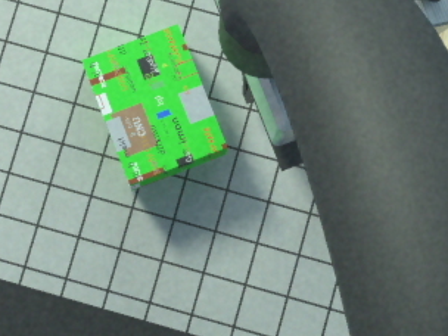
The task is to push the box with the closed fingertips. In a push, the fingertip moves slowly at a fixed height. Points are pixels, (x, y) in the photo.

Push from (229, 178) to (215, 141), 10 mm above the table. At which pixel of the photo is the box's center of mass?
(154, 107)

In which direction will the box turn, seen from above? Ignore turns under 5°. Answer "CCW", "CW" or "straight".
CCW
